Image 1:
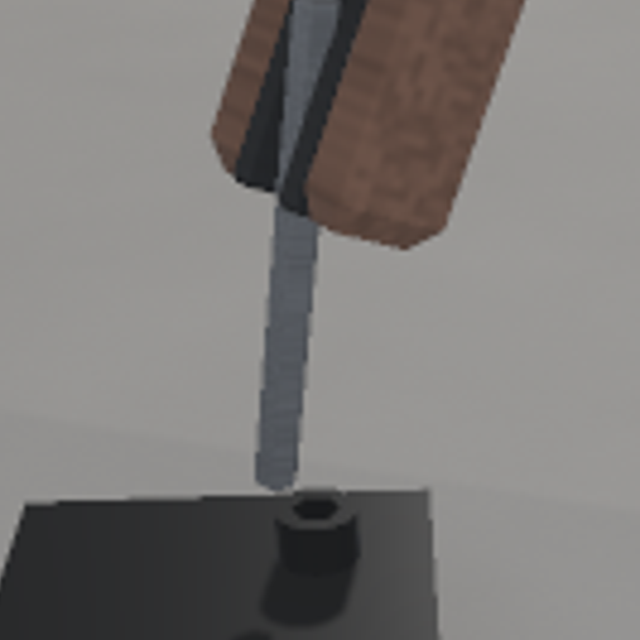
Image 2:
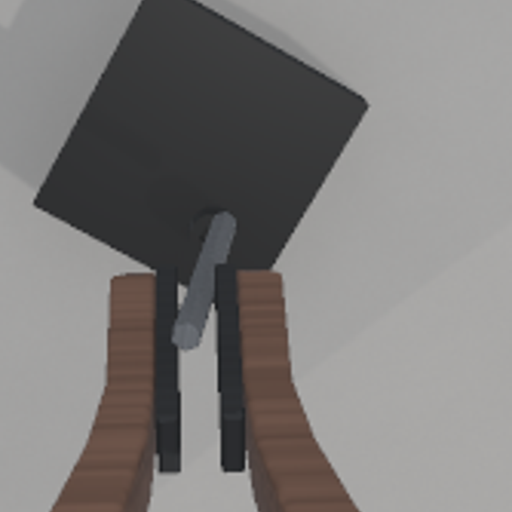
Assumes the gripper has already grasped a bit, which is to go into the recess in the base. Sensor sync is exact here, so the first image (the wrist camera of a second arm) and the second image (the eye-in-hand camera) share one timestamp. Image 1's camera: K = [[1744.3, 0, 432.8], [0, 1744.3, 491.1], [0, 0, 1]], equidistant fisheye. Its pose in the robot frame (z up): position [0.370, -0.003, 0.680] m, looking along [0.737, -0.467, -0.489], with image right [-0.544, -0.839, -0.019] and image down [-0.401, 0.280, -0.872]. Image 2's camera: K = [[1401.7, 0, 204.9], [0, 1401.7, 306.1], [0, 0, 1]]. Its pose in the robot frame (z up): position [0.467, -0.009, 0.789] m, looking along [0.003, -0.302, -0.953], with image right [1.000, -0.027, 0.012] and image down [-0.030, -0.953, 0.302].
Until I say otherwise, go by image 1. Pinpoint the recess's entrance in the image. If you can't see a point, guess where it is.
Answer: (316, 508)
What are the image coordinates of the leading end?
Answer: (275, 480)
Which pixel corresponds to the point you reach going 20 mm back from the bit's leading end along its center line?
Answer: (296, 231)
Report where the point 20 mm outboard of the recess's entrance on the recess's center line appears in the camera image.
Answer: (301, 253)
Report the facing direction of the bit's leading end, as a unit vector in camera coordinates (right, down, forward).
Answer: [-0.12, 0.83, 0.55]
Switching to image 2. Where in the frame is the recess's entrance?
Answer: (213, 237)
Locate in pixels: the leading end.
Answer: (224, 223)
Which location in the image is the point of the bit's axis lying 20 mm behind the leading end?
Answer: (205, 280)
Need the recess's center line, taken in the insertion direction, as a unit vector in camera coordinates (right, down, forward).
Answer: [-0.01, -0.30, 0.95]
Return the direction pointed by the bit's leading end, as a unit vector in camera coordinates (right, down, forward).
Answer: [0.12, -0.37, 0.92]
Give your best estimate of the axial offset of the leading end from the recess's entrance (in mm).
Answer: 2
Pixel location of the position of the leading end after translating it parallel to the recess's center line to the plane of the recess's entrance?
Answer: (224, 218)
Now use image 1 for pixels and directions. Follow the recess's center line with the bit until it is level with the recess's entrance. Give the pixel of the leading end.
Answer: (277, 510)
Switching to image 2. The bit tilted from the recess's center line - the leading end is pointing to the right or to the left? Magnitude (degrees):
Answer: 8° right
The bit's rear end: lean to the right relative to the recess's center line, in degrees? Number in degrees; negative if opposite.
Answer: -8
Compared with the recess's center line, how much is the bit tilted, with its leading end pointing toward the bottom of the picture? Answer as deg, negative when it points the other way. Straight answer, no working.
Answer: -5
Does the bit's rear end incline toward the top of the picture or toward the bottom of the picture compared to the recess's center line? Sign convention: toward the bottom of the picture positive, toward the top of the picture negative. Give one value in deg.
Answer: +5
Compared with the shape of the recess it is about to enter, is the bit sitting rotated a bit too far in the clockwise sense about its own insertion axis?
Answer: No
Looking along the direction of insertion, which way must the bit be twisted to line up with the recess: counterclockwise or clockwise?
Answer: clockwise
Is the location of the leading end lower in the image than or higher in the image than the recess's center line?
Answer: higher
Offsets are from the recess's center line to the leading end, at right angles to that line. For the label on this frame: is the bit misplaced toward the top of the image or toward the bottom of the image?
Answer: Top
